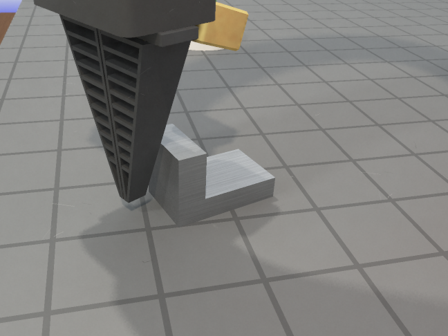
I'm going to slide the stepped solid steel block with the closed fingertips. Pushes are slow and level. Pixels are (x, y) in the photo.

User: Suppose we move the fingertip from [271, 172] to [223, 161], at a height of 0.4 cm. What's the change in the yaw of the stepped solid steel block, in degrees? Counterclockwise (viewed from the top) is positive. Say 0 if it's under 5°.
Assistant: 26

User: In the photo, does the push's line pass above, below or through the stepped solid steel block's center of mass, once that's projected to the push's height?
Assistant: Above it

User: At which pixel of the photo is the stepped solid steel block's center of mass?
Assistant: [199, 177]

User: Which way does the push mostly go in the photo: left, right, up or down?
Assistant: left
